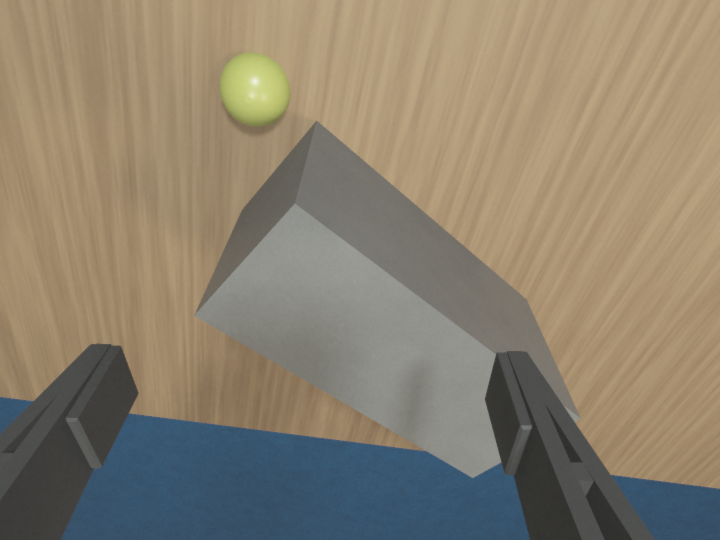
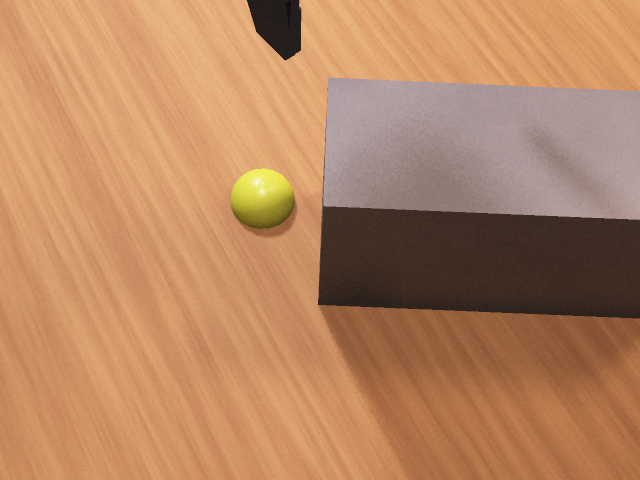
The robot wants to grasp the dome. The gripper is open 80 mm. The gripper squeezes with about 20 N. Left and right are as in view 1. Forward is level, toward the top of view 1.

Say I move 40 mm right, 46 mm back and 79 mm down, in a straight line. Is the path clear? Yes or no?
No

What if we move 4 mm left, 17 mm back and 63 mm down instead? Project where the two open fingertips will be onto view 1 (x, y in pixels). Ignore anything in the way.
(205, 268) and (432, 273)

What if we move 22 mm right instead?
(229, 369) and (588, 376)

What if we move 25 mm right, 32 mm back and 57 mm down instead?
(288, 314) and (509, 318)

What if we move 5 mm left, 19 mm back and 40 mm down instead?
(182, 316) and (436, 321)

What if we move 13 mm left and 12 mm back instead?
(90, 403) and (427, 409)
